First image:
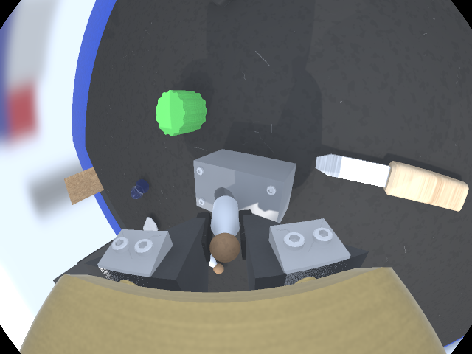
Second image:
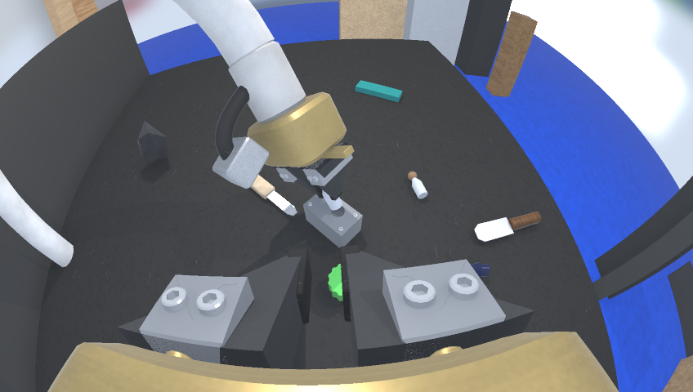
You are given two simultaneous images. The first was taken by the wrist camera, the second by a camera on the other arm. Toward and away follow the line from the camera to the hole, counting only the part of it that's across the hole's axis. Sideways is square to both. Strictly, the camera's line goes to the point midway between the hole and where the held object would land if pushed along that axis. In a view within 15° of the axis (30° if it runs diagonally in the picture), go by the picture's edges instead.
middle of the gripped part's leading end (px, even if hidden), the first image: [225, 206]
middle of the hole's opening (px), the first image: [224, 198]
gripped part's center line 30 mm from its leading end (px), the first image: [224, 243]
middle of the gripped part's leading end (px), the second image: [336, 206]
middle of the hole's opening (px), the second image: [337, 211]
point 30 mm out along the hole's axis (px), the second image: [337, 193]
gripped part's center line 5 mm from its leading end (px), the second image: [334, 202]
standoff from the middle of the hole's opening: 3.8 mm
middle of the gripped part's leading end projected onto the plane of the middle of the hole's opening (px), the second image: [336, 208]
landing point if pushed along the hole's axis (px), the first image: [229, 203]
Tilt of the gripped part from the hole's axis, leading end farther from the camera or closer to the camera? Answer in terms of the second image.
closer
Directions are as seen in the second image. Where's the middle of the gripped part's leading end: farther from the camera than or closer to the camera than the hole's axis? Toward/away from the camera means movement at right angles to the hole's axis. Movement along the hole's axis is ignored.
farther
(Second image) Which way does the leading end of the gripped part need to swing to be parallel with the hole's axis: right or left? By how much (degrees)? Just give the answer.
left, 24°
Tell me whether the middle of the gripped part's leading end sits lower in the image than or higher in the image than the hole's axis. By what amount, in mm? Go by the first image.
lower, 3.7 mm
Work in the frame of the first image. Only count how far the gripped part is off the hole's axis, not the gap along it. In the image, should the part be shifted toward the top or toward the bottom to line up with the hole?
Toward the top
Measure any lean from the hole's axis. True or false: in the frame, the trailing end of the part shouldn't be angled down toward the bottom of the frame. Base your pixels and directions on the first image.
True
